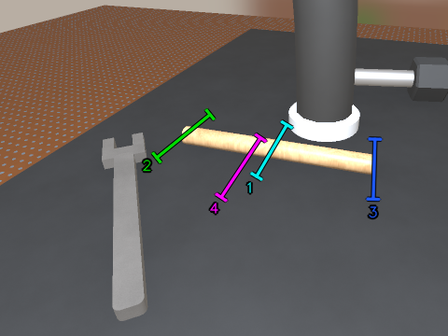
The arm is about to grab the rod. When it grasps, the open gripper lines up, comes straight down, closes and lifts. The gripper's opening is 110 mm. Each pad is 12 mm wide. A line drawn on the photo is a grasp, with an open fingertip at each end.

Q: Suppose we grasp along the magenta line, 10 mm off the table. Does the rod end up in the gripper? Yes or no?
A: Yes
